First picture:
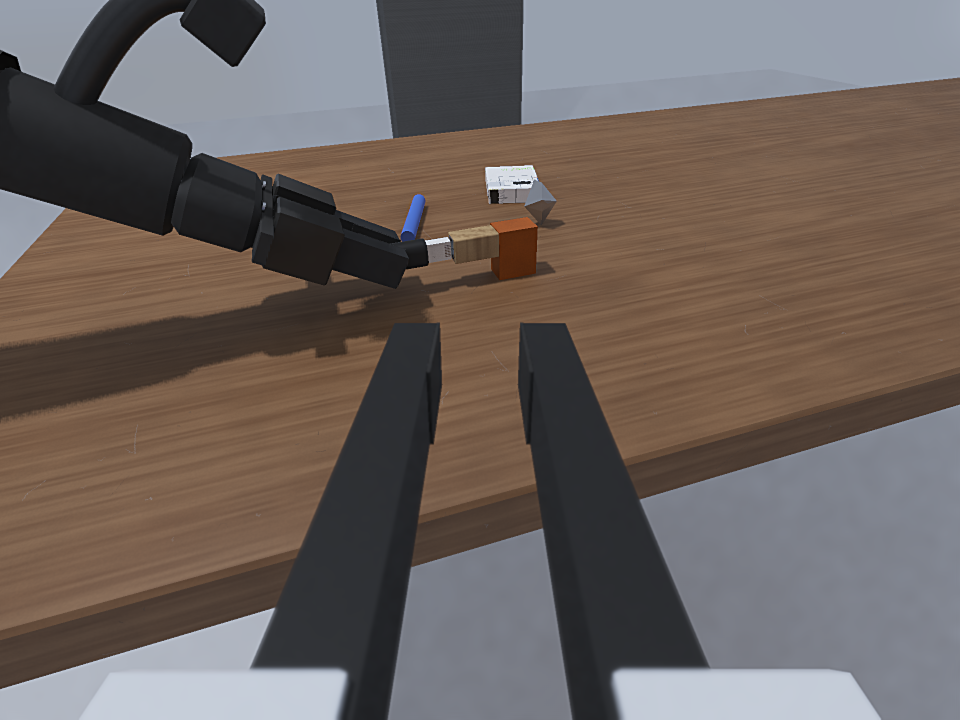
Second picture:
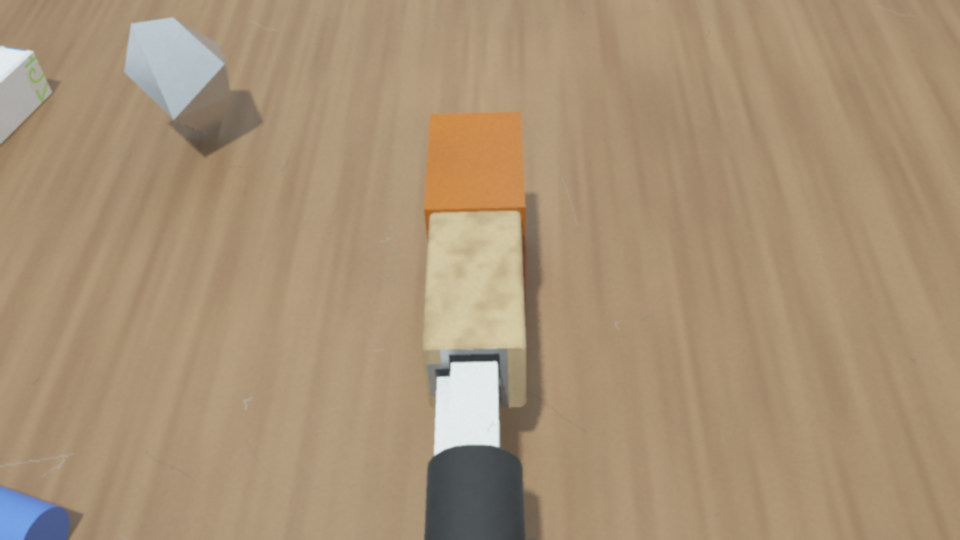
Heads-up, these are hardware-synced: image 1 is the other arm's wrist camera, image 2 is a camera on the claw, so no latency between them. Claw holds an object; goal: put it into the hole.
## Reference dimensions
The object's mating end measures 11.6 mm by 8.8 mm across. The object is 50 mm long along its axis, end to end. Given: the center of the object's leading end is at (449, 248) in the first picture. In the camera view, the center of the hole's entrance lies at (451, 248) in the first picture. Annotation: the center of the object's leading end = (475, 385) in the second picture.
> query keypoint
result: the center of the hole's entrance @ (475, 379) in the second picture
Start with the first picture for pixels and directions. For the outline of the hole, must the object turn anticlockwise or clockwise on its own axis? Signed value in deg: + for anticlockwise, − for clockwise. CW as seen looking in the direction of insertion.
0
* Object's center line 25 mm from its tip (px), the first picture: (409, 254)
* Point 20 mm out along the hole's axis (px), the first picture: (419, 253)
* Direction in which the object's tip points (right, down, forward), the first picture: [0.95, -0.21, 0.24]
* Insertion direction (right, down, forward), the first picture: [0.95, -0.21, 0.24]
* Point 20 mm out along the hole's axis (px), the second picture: (475, 501)
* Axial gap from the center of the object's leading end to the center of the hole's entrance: 1 mm
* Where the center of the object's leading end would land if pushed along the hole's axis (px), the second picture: (475, 378)
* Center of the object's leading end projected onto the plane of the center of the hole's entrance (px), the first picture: (451, 247)
